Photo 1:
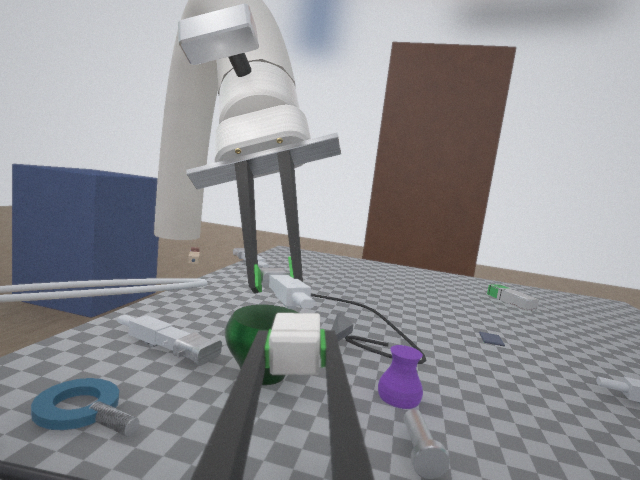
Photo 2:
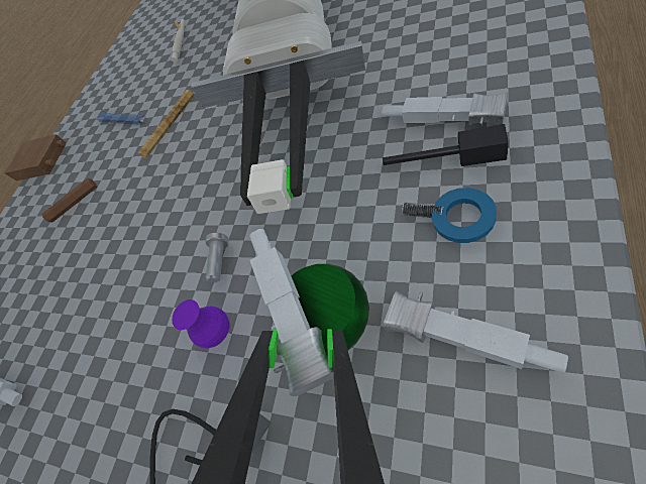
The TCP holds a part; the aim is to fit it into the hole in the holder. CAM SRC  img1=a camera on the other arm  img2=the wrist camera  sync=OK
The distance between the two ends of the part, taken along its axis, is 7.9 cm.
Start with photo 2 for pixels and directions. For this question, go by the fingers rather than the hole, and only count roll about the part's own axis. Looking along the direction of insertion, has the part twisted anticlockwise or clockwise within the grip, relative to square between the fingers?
anticlockwise
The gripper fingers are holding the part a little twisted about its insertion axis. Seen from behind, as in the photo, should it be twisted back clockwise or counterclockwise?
Clockwise
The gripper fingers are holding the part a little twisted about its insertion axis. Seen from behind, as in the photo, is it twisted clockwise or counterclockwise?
Counterclockwise
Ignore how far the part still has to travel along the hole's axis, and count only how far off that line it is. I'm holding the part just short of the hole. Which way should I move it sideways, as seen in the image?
Right.
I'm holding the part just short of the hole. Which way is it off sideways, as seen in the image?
Left.
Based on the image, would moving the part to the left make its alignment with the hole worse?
Yes
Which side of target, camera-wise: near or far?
Near.
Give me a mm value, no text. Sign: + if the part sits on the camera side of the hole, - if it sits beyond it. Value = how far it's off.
1.7
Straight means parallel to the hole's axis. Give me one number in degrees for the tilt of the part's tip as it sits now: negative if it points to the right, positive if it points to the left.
+21.8°
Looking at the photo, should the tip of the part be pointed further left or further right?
It should be pointed further right.
